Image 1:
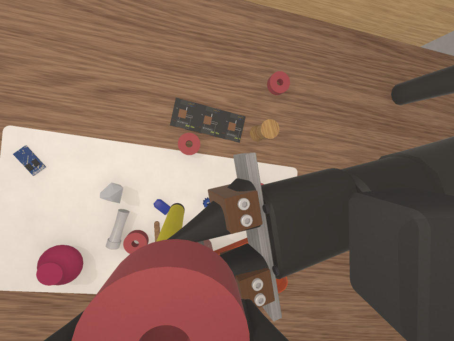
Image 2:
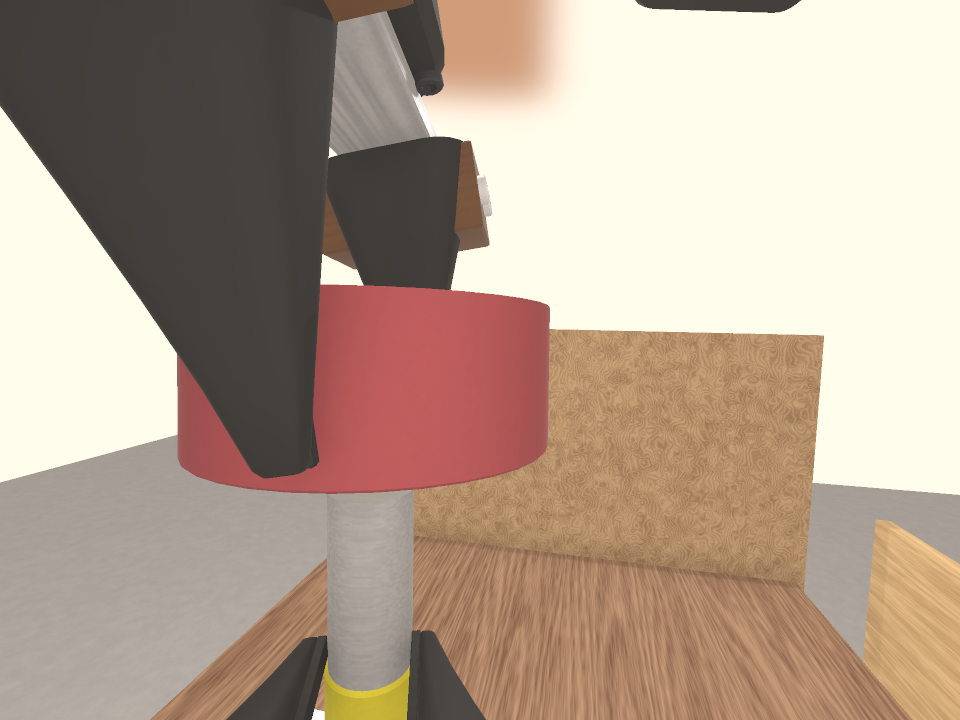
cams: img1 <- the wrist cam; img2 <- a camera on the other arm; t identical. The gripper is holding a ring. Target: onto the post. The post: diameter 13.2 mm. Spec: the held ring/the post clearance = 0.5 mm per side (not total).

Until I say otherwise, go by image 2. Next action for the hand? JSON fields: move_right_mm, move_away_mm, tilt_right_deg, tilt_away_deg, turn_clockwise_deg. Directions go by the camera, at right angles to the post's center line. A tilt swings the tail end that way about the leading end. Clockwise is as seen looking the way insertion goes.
{"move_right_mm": -1.0, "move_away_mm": 8.9, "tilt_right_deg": 0, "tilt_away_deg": -3, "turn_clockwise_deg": 0}
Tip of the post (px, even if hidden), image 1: (153, 297)
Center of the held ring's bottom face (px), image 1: (173, 303)
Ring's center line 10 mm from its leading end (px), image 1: (168, 326)
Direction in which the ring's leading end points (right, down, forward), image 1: [-0.11, -0.08, 0.99]
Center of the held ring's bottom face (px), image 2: (378, 440)
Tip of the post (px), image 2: (371, 486)
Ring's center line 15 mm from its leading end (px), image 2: (379, 329)
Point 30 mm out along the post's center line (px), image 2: (371, 292)
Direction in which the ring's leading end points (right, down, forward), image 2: [-0.01, 1.00, 0.03]
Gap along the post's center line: 10 mm
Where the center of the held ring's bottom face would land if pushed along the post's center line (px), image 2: (378, 509)
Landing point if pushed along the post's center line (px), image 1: (175, 286)
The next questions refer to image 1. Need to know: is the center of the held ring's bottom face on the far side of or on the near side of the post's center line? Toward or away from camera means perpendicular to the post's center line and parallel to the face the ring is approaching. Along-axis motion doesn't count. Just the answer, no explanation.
Near side
